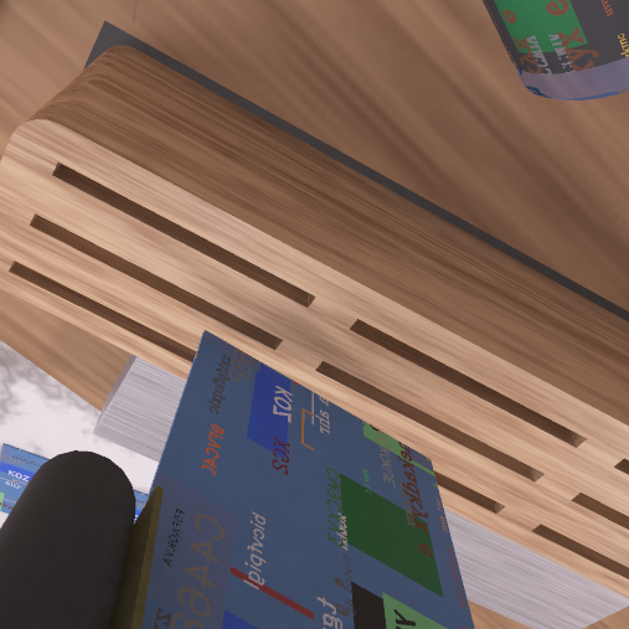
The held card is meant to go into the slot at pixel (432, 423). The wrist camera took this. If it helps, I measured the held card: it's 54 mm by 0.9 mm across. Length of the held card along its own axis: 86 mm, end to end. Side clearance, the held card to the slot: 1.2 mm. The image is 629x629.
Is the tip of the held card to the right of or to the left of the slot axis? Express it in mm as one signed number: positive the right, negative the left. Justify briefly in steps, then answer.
Tip at (317, 395), slot at (432, 423)
Gap along the axis ≈ 4.2 mm
Pushed straight in, it lands at (316, 381)
Its miss has a component of 109.3 px to the left
Scale that way ≈ 4.79 px/mm
Offset = 109.3 / 4.79 = 22.8 mm
Final answer: -22.8
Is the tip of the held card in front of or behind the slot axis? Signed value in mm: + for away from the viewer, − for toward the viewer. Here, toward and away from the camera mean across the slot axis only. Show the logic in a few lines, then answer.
Tip at (317, 395), slot at (432, 423)
Gap along the axis ≈ 4.2 mm
Pushed straight in, it lands at (316, 381)
Its miss has a component of 48.5 px toward the viewer
Scale that way ≈ 3.56 px/mm
Offset = 48.5 / 3.56 = 13.6 mm
Final answer: -13.6
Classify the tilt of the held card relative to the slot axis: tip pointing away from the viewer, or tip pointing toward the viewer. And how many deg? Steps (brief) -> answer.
If it were straight, the held card would be seen about 44° from end-on
It's seen about 34° from end-on
Its tail end leans 44 - 34 = 10° toward the viewer, so its tip points away from the viewer
Final answer: 10° away
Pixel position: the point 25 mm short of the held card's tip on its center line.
(318, 481)
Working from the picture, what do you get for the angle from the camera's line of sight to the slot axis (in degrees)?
46
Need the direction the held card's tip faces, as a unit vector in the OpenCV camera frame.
[0.13, -0.27, 0.95]
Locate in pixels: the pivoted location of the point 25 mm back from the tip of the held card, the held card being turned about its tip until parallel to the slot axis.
(318, 501)
